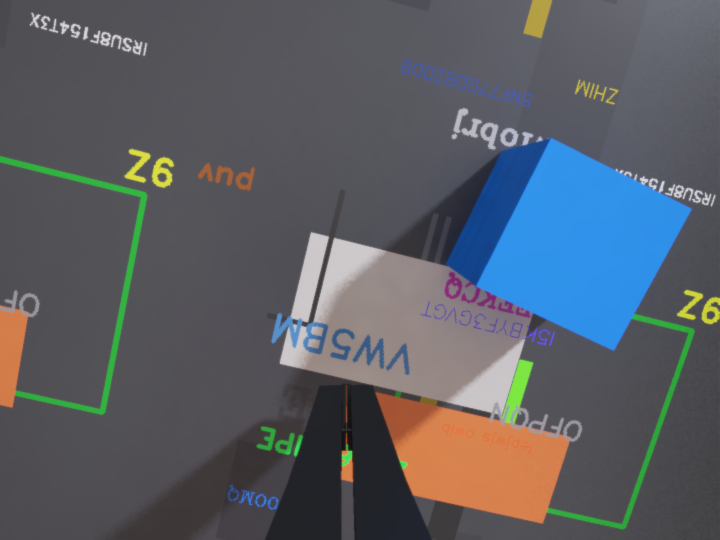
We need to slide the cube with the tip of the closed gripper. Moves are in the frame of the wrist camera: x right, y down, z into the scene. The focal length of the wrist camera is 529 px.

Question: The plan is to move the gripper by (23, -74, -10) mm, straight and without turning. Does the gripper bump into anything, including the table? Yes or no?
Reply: No

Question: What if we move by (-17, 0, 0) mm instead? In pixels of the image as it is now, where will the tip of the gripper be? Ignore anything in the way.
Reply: (285, 392)

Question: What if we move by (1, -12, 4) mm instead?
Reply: (348, 346)

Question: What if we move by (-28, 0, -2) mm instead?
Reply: (246, 394)

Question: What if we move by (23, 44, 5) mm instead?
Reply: (425, 539)

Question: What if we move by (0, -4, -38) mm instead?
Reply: (339, 413)
